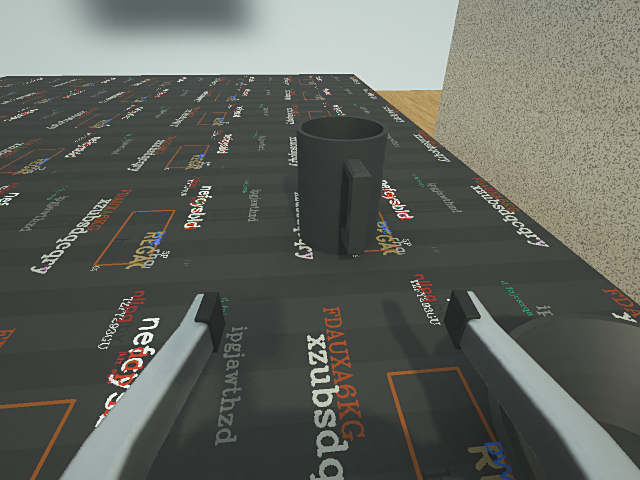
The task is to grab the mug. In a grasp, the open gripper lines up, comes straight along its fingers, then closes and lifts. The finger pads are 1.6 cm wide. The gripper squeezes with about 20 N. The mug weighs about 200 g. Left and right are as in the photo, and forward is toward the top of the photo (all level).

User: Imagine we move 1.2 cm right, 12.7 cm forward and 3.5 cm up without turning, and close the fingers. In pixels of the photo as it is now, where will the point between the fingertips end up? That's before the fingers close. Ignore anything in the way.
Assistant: (347, 136)

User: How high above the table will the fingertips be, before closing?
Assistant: 9.5 cm

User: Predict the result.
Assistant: A finger catches its edge, and pushes it aside.
